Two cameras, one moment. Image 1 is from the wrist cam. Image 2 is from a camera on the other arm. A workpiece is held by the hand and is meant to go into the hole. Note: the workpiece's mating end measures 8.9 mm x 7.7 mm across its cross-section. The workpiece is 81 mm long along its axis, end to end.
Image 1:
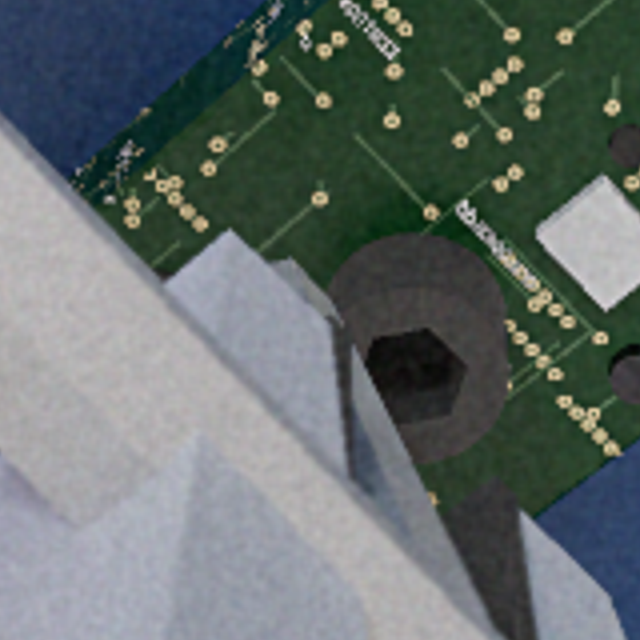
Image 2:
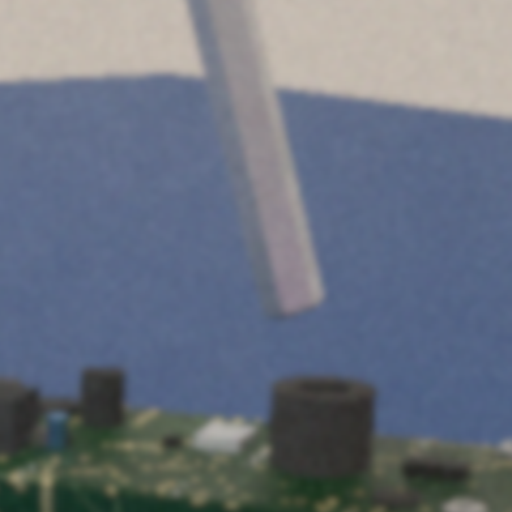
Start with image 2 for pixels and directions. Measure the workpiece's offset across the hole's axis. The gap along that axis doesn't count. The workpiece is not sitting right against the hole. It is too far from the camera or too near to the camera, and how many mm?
Too near to the camera, by 15 mm.
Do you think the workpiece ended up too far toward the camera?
Yes
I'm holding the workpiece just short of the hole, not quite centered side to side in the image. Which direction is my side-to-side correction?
Rightward.
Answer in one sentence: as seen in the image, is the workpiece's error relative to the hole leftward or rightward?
Its error is leftward.
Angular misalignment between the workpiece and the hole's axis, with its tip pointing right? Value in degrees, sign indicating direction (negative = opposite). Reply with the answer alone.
16
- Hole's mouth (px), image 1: x=411, y=377
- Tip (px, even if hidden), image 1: x=272, y=315
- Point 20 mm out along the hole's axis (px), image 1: x=406, y=498
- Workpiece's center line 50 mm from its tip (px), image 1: x=328, y=490
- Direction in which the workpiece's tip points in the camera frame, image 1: [-0.08, -0.15, 0.99]
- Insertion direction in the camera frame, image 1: [0.06, -0.38, 0.92]
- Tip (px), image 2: x=294, y=309
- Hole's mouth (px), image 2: x=323, y=387
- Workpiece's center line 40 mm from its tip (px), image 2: x=224, y=19
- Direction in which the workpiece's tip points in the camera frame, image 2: [0.26, 0.90, 0.35]
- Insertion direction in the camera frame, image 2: [-0.02, 0.93, 0.37]
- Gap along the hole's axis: 14 mm
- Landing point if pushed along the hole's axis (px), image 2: x=289, y=408
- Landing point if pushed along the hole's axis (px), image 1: x=286, y=241
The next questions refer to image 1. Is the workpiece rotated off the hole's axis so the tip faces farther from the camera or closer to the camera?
Farther
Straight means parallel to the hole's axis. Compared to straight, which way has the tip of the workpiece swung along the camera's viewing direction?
Away from the camera
